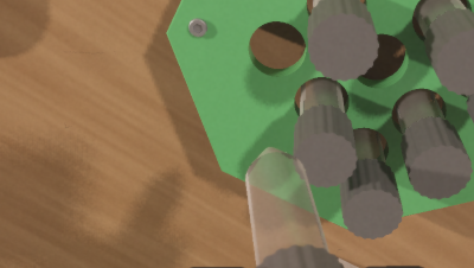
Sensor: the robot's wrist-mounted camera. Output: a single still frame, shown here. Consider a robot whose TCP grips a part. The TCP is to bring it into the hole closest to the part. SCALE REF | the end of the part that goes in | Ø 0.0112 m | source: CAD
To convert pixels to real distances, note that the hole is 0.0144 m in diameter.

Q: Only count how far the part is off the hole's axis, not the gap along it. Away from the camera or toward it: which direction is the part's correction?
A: Toward the camera.

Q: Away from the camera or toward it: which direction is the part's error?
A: Away from the camera.

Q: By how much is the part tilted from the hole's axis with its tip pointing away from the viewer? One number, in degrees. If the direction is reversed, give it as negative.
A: +2

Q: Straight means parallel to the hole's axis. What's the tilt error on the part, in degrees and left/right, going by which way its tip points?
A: 8° left

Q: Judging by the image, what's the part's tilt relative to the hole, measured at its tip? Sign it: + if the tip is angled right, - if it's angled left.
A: -8°
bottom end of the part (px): [270, 153]
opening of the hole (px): [277, 49]
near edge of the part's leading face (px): [271, 146]
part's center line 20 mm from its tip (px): [282, 208]
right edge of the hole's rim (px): [305, 52]
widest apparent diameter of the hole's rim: 58 px
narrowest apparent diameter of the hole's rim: 55 px
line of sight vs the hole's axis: 20 degrees
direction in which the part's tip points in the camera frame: [-0.14, -0.50, 0.85]
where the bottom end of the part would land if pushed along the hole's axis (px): [277, 74]
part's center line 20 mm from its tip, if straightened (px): [265, 210]
